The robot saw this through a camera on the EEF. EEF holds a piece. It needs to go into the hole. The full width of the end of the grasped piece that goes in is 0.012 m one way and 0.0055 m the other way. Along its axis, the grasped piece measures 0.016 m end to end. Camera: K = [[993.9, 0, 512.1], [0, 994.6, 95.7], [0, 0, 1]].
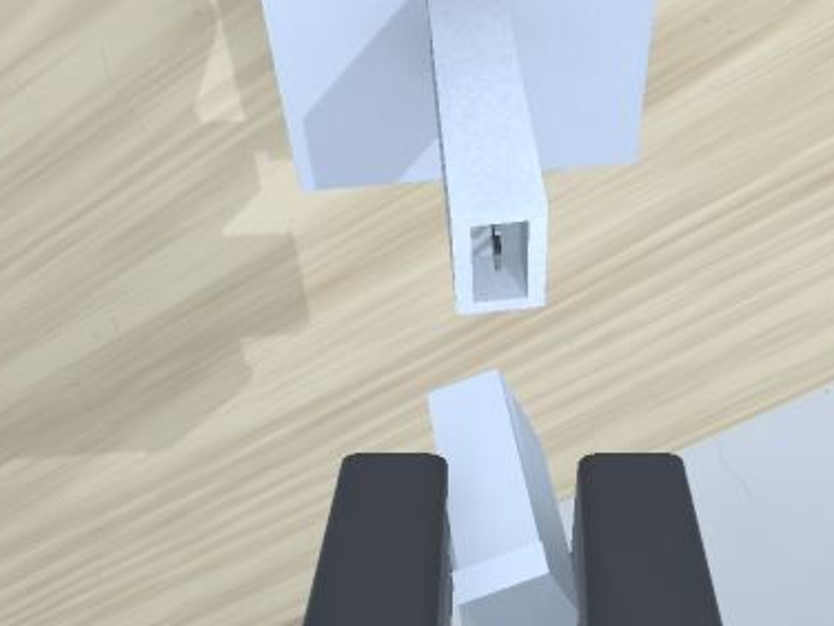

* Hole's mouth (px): (500, 263)
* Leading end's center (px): (485, 415)
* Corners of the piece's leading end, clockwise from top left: (426, 390), (496, 364), (539, 437), (476, 460)
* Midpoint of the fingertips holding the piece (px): (512, 512)
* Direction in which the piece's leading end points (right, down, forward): [-0.22, -0.65, 0.73]
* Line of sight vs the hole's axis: 51°
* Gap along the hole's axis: 2.39 cm
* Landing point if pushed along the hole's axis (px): (459, 188)

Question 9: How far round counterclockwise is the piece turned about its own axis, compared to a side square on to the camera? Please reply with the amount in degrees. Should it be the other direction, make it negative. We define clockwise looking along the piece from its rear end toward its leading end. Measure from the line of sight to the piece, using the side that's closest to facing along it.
11

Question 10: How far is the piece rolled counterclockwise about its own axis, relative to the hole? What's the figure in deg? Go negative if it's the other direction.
17

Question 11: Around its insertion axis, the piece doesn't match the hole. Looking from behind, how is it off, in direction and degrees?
Counter-clockwise by 17°

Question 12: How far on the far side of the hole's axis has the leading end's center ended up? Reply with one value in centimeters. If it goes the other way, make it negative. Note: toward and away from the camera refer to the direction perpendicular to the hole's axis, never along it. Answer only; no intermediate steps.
-1.19

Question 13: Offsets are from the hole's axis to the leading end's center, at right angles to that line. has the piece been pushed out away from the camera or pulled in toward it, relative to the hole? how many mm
pulled in toward the camera, 11.9 mm

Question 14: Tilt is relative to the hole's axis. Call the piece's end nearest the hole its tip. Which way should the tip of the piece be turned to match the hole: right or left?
Right
